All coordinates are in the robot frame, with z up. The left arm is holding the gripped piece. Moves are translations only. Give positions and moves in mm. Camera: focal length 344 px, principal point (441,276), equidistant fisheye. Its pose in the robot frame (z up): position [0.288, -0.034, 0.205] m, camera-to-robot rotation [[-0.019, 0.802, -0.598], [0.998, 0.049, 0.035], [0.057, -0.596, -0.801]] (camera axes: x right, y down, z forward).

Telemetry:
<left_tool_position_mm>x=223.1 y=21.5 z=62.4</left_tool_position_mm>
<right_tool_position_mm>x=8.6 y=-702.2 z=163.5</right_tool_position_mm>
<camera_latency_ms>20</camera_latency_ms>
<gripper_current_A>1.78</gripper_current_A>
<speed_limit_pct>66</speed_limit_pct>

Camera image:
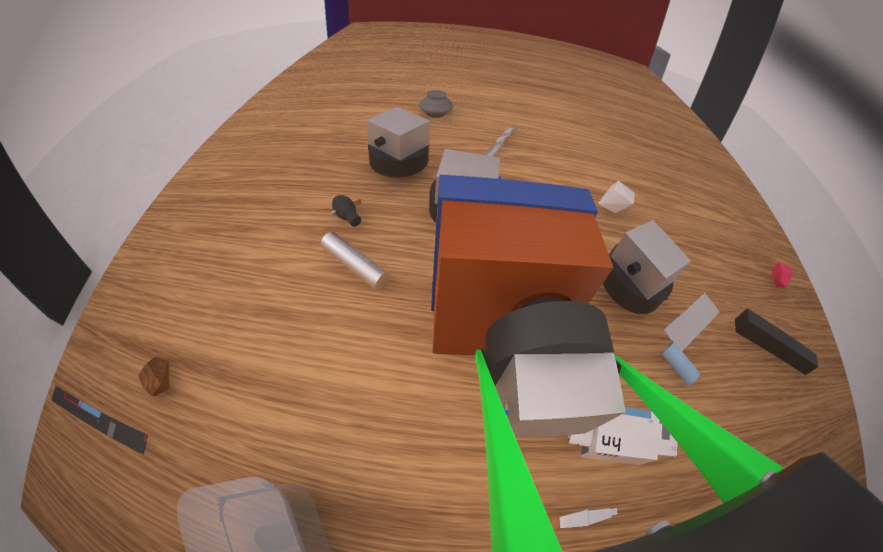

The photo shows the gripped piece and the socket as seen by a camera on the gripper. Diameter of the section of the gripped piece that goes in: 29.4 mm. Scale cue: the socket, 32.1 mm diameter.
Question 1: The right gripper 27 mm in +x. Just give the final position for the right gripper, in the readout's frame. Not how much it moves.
x=35.6 y=-702.2 z=163.5
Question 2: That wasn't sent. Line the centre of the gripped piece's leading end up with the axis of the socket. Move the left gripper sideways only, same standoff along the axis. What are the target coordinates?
x=223.1 y=23.7 z=56.4
